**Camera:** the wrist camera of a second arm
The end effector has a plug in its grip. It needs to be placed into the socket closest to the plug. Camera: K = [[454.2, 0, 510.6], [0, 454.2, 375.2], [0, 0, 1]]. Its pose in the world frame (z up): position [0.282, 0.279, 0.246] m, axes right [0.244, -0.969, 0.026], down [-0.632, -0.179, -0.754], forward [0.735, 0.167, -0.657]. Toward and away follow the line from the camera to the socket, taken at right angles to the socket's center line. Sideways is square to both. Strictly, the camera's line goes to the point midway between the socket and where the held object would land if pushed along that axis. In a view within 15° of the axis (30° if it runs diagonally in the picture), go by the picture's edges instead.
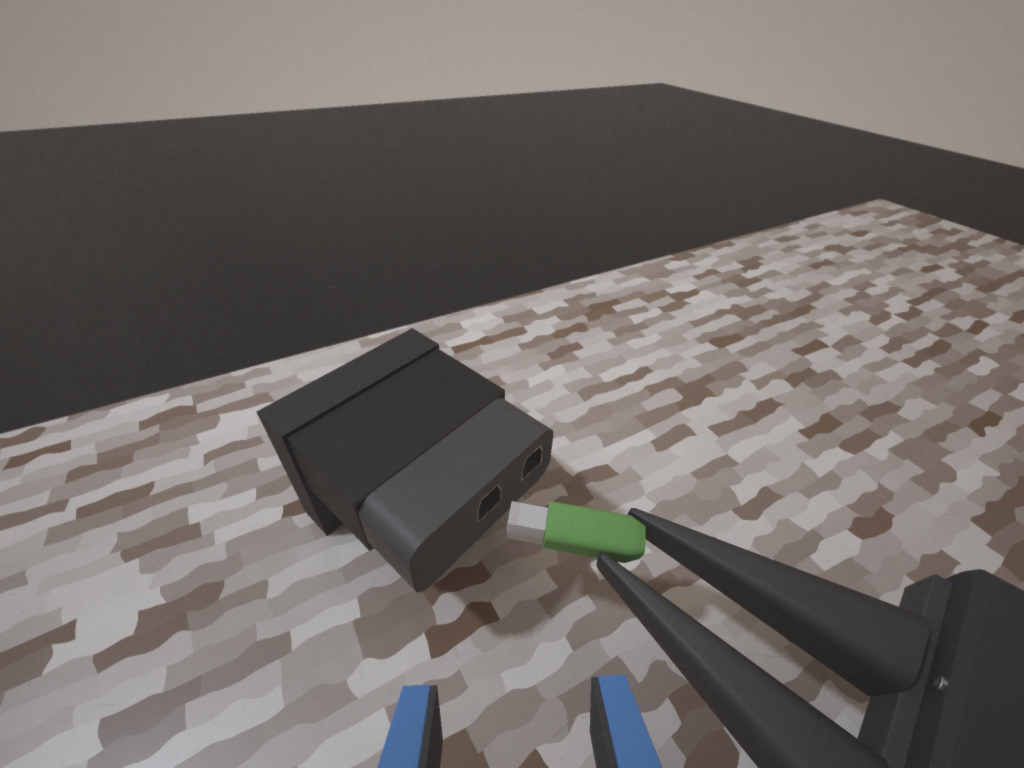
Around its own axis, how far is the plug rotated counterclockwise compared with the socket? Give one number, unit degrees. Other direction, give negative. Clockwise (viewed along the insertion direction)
12
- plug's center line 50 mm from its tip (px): [625, 539]

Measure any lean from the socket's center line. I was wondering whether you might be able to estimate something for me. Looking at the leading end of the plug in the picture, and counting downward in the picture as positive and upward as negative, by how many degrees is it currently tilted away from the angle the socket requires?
+27°

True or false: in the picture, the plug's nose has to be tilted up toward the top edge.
True

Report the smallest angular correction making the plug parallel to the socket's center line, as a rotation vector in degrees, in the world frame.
[-1, 1, -31]

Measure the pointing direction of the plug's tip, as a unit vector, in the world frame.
[-0.07, 1.00, 0.02]
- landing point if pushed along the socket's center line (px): [489, 501]

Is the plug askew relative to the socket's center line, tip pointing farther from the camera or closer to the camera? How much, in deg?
closer, 16 degrees

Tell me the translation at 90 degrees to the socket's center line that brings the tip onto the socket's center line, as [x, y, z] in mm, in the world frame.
[0.0, 0.0, -0.2]
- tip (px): [509, 517]

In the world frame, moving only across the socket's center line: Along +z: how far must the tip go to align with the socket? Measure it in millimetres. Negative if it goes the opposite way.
-0.2
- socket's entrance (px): [489, 501]
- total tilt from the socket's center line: 31 degrees
